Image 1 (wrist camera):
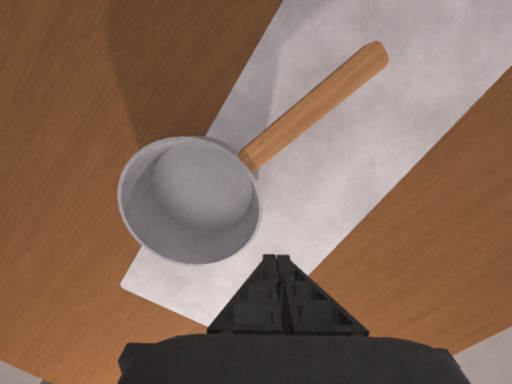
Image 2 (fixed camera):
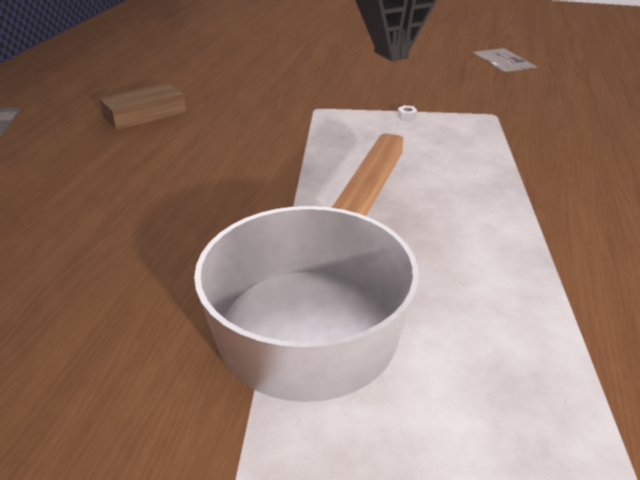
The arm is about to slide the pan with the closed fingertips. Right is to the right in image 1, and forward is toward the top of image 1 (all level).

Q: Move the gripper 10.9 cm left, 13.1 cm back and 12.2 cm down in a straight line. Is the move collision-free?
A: Yes.
